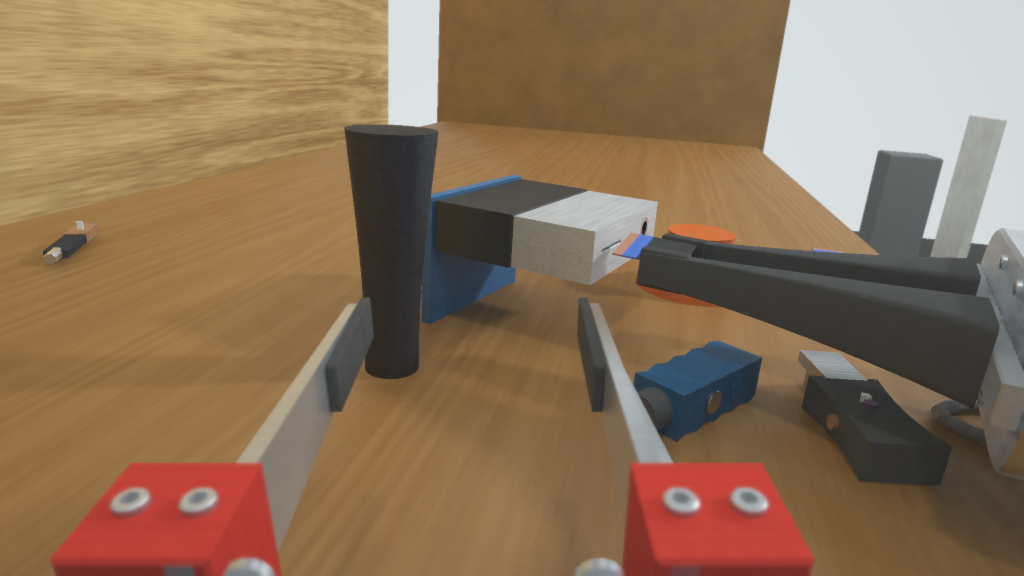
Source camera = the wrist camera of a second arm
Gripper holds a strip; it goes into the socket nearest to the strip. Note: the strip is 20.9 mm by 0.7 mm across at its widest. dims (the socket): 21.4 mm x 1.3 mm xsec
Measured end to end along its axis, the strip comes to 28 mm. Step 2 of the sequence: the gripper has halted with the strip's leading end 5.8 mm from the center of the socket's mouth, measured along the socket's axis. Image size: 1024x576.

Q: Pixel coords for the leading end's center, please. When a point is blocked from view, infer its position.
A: (621, 243)

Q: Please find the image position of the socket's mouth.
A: (611, 246)

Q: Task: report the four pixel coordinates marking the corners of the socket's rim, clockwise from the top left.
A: (601, 250), (620, 239), (620, 242), (601, 253)

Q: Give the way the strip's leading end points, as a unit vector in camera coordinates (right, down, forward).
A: [-0.87, -0.21, 0.46]

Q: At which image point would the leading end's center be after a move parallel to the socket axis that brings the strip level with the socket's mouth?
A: (608, 240)

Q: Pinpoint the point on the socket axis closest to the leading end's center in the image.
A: (624, 248)

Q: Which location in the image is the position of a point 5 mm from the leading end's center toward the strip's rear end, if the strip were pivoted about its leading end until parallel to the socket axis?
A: (633, 245)

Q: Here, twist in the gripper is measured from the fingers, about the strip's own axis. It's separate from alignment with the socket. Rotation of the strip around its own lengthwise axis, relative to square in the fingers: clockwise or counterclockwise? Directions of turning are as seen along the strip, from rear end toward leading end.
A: Counterclockwise

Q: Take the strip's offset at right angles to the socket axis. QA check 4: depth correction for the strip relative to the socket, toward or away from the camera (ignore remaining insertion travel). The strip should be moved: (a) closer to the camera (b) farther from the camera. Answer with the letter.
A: b

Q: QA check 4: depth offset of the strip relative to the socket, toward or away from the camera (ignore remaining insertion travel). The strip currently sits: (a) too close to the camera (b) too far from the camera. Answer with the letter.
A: a

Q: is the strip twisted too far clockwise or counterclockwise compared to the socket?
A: counterclockwise

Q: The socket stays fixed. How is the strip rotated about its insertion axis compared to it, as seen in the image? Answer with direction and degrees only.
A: counterclockwise 12.2 degrees
